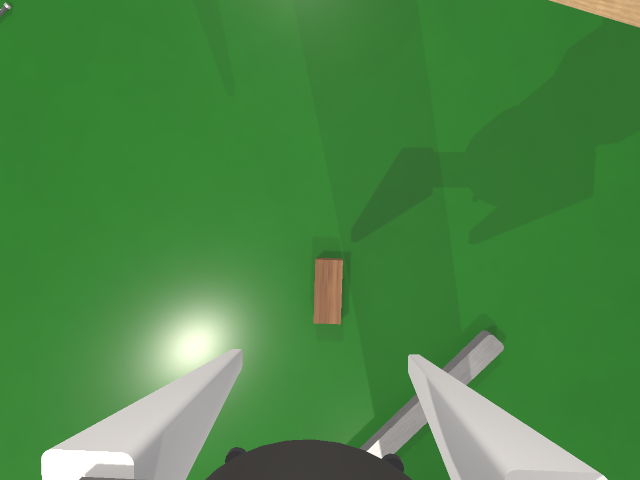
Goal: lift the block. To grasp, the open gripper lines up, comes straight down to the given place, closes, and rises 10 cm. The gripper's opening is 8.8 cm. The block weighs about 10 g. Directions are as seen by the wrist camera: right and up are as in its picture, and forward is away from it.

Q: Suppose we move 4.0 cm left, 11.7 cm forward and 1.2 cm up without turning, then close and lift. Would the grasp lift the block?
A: No.

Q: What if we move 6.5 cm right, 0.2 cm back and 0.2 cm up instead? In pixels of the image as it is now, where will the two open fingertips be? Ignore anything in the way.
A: (364, 356) and (535, 361)

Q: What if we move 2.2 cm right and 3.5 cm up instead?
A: (283, 292) and (449, 296)

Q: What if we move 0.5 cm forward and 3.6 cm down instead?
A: (244, 420) and (405, 426)
